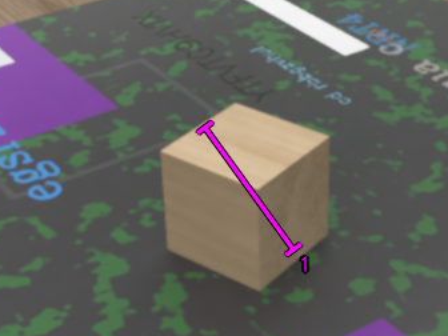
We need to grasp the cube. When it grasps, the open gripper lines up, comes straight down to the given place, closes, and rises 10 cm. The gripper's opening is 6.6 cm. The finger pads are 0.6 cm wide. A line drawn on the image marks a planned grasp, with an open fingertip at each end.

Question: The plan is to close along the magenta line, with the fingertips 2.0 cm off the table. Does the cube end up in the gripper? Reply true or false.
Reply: true
